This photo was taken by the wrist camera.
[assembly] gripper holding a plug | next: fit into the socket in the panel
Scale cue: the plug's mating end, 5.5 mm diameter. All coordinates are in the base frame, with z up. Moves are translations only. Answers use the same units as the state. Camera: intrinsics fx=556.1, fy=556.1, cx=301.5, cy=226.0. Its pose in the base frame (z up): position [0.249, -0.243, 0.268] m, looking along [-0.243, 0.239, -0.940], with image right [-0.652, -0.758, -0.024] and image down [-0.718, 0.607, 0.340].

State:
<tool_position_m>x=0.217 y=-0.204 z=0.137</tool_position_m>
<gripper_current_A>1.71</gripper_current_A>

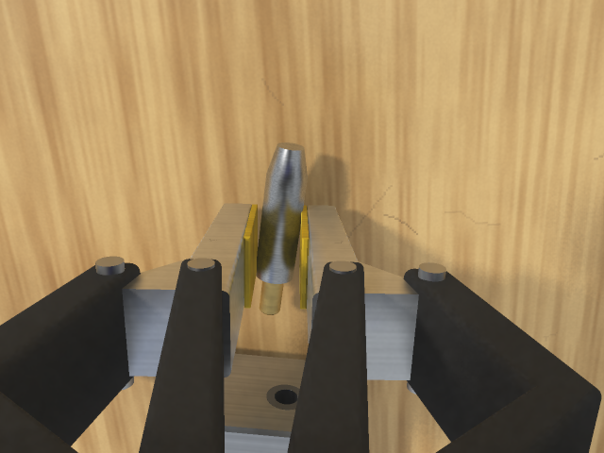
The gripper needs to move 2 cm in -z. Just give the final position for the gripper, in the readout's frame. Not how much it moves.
x=0.217 y=-0.204 z=0.117
